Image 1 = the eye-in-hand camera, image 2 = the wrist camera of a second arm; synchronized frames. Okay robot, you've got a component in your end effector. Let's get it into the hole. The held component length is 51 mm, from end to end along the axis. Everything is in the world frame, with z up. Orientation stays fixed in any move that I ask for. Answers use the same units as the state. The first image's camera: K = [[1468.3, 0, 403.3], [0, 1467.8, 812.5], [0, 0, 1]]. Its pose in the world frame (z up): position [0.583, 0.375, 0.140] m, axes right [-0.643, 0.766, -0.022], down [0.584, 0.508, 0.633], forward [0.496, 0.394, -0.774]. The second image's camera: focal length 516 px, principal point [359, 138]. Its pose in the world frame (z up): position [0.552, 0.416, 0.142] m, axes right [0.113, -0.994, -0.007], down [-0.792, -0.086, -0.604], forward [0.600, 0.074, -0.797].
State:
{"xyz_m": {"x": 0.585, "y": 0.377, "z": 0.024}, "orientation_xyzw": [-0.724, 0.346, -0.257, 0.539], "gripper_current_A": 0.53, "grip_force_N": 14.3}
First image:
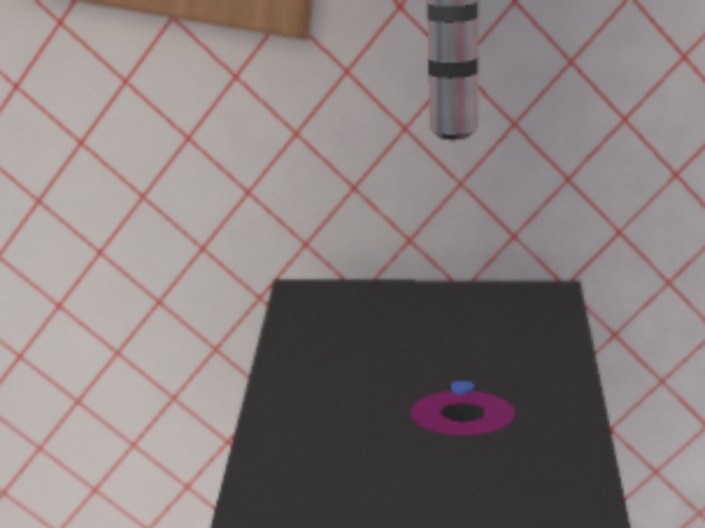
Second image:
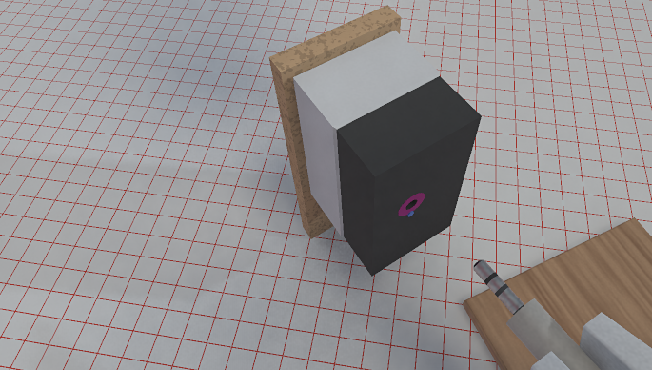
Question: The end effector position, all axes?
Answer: {"x": 0.585, "y": 0.377, "z": 0.024}

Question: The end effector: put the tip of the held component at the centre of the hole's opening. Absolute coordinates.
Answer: {"x": 0.602, "y": 0.393, "z": 0.019}

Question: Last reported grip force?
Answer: 14.3 N
